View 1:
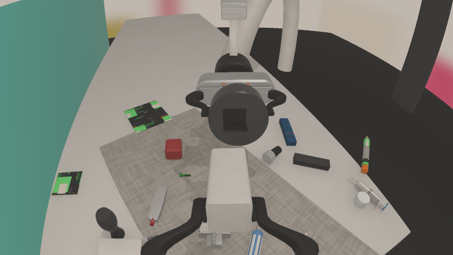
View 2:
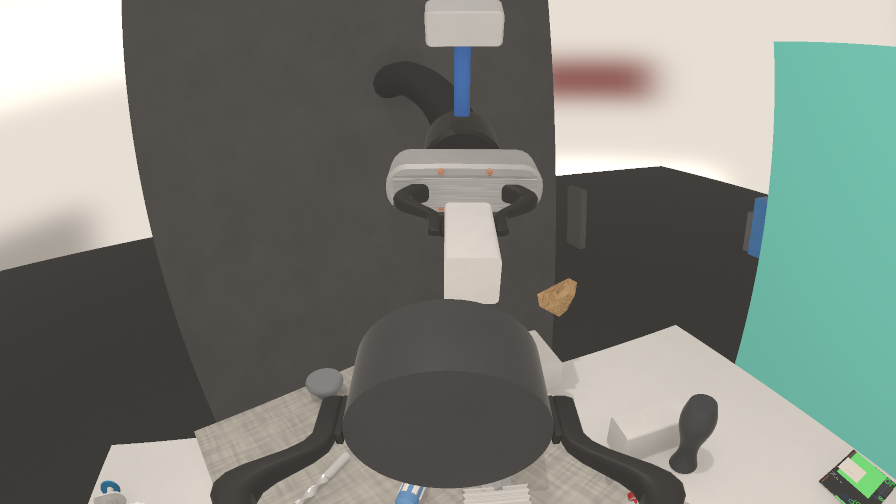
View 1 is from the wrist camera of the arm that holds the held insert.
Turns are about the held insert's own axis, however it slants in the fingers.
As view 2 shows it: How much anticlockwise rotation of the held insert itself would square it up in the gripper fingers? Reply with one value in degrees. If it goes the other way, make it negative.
0
